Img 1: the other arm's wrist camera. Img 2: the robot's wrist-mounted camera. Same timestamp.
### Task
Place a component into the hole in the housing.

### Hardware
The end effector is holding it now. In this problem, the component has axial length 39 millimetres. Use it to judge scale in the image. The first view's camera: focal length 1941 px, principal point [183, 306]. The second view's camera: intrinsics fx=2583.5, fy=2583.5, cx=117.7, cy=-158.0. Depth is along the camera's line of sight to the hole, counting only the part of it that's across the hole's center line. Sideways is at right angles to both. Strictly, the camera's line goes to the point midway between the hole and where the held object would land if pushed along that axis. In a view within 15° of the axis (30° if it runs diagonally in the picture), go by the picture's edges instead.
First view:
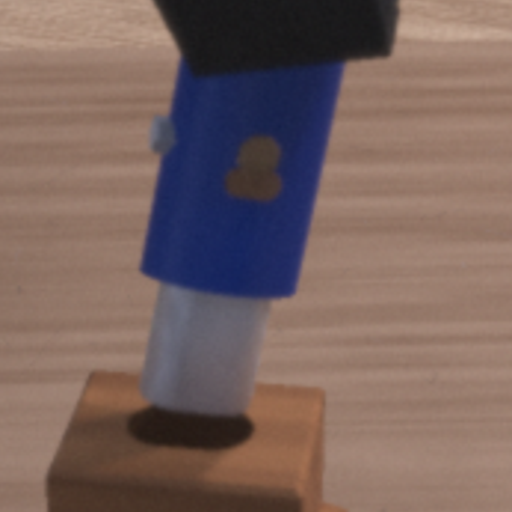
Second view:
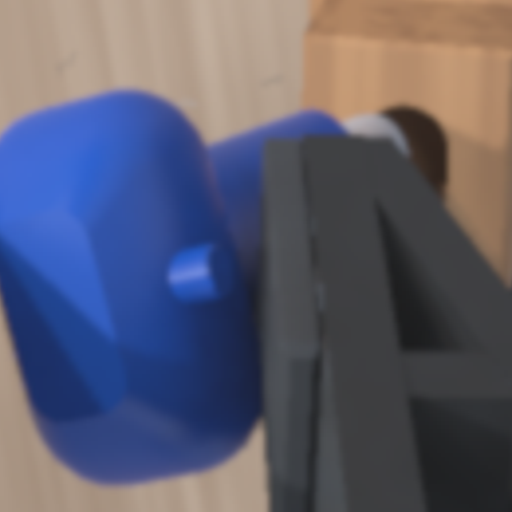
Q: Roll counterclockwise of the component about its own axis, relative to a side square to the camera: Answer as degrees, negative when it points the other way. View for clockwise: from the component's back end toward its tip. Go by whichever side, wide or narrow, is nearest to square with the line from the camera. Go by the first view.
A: +17

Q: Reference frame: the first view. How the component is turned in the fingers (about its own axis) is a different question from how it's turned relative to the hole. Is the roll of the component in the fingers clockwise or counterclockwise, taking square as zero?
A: Counterclockwise

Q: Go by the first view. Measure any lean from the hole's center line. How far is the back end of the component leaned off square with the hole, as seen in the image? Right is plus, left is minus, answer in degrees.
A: 12°

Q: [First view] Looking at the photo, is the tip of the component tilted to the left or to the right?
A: To the left.

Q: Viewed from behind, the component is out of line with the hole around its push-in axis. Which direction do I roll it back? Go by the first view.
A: Clockwise

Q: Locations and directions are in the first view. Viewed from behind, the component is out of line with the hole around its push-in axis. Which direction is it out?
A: Counterclockwise

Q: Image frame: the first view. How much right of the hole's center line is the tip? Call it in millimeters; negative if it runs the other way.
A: 0

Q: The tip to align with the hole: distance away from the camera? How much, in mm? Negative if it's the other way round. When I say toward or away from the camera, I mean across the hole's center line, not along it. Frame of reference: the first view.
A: -1

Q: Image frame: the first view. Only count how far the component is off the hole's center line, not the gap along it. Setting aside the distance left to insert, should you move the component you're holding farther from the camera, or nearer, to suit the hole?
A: Nearer

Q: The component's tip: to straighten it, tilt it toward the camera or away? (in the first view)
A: Away, by 11°.
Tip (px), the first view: [193, 401]
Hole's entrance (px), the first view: [190, 426]
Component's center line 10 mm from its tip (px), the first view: [225, 244]
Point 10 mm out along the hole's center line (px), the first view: [188, 278]
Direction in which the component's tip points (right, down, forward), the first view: [-0.19, 0.94, 0.29]
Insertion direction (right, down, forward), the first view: [0.01, 0.88, 0.47]
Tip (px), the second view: [379, 172]
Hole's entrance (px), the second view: [404, 168]
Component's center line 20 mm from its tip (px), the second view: [234, 237]
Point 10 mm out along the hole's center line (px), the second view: [376, 233]
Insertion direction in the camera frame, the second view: [0.26, -0.24, 0.94]
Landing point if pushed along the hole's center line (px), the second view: [382, 166]
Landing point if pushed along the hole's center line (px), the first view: [193, 415]
